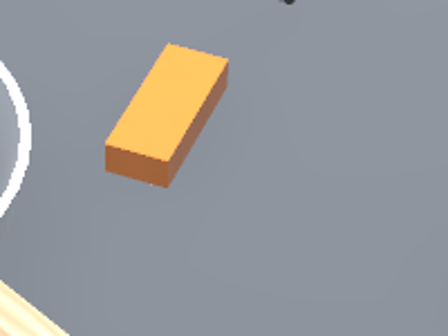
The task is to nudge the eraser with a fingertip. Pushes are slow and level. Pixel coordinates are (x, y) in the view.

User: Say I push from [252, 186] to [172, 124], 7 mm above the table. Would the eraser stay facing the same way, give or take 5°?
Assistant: No.
